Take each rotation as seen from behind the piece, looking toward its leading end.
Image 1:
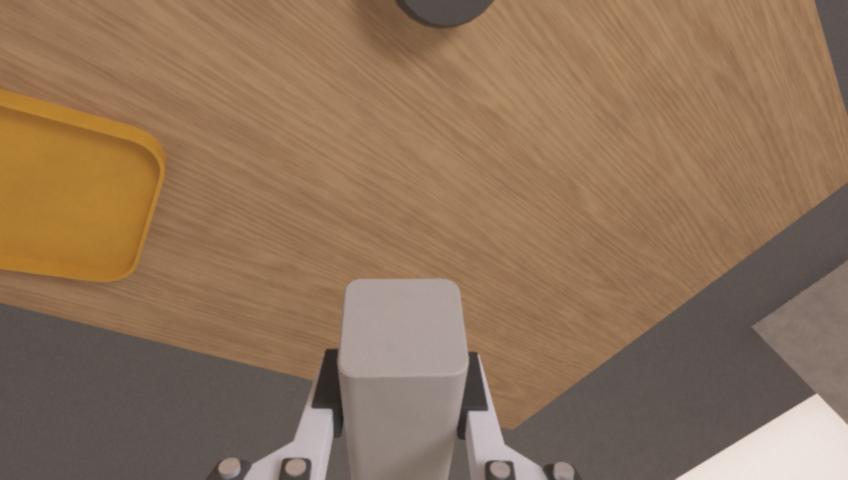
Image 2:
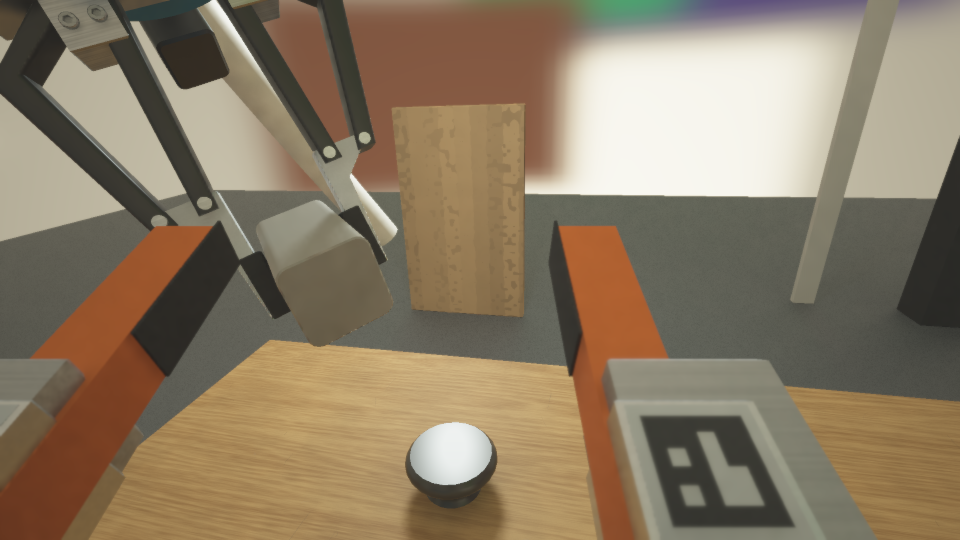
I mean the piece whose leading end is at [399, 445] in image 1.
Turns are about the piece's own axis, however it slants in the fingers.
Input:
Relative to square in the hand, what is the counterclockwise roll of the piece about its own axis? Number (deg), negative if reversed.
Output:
2
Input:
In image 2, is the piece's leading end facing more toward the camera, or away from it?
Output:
toward
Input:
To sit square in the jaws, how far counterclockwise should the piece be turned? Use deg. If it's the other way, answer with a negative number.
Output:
-2
